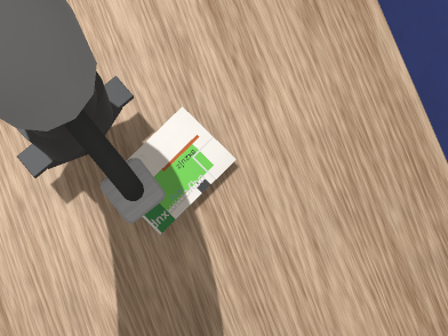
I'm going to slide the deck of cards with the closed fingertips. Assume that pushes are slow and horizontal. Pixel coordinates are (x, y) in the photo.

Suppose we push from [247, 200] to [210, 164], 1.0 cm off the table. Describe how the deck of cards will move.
It slides, and turns counterclockwise by about 15° (seen from above).
